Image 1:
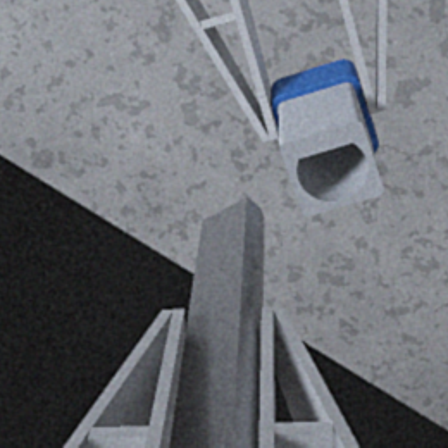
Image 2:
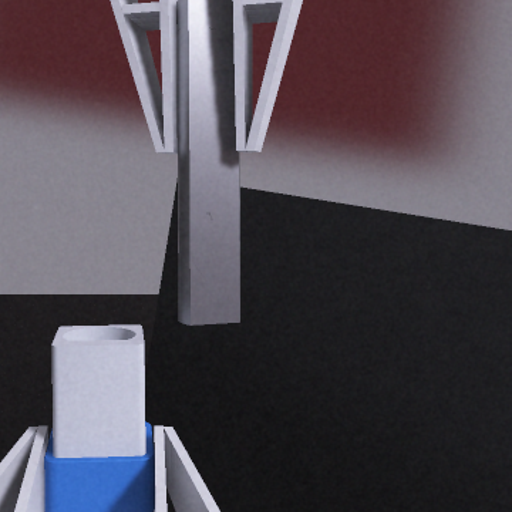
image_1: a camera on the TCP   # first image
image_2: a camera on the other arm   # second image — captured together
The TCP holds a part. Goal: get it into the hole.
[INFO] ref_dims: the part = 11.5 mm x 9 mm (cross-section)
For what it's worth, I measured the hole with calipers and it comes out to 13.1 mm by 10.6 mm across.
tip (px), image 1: (233, 222)
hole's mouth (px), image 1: (332, 169)
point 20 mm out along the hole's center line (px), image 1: (341, 228)
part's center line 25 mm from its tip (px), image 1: (226, 307)
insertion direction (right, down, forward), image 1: [-0.02, -0.32, 0.95]
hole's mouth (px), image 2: (99, 334)
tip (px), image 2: (209, 320)
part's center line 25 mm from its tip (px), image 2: (208, 185)
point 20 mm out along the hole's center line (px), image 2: (98, 223)
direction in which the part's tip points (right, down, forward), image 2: [0.01, 1.00, 0.01]
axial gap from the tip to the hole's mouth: 1 mm
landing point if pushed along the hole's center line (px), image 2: (209, 328)
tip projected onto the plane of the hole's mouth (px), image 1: (233, 218)
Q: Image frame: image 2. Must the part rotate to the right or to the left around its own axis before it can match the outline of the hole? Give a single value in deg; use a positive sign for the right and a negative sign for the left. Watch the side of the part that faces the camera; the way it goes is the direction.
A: -12
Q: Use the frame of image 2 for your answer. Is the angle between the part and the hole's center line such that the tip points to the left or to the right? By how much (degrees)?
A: 0°
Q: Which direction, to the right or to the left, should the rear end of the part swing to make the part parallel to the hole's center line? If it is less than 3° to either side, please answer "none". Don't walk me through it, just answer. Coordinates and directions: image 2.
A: none
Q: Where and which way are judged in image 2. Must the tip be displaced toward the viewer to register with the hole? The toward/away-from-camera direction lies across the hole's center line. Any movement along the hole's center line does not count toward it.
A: yes
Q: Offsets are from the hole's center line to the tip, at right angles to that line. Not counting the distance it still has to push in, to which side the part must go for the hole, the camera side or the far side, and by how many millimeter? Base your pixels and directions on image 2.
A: To the camera side, 5 mm.
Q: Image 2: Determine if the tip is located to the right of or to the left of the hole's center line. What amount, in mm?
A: 20 mm right
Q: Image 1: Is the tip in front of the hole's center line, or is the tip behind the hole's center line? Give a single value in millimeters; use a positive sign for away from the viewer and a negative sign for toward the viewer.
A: 9
